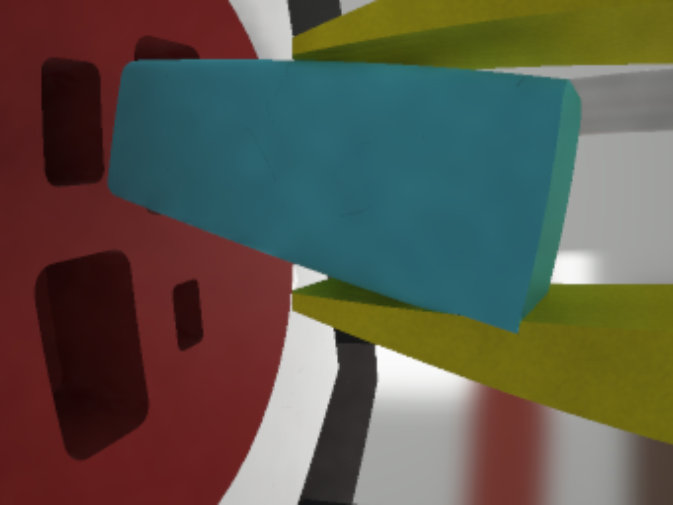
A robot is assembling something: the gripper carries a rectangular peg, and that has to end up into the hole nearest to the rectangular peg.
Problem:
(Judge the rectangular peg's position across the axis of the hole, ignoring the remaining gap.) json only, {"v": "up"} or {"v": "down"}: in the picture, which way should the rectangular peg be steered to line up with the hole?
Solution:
{"v": "up"}
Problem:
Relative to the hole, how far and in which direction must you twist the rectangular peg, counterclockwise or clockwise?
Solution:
Twist it 4° counterclockwise.
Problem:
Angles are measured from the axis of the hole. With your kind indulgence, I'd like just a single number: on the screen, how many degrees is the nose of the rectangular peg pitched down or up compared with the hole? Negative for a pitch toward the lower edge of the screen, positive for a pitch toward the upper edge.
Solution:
+9°
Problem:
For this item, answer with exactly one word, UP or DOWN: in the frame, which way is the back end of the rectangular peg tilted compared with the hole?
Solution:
DOWN
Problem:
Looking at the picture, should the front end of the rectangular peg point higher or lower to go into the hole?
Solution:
lower
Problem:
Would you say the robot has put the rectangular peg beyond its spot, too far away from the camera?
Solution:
Yes
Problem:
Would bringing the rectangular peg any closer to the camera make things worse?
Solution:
No
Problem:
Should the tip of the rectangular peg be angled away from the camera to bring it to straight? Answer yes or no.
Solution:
no
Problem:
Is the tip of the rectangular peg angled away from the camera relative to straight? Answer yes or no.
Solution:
yes
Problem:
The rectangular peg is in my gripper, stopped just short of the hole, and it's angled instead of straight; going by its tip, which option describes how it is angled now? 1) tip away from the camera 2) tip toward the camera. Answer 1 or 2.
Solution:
1
